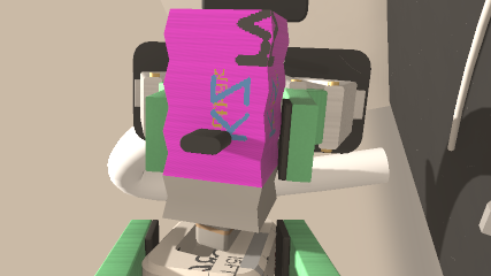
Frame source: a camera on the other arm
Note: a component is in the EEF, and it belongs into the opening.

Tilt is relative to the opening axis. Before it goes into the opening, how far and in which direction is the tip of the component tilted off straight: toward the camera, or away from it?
2° away from the camera
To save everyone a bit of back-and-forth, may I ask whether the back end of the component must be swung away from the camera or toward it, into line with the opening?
Away
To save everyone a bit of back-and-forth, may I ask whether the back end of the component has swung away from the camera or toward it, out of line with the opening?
Toward
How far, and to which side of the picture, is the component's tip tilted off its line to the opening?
2° to the left
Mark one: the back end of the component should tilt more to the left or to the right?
left
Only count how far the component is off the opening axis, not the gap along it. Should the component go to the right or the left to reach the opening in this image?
The left
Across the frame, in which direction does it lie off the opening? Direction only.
right
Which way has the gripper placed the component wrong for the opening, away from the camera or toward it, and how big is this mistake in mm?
Away from the camera, 1.7 mm.
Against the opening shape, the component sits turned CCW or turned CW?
CW
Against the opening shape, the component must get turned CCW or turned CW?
CCW
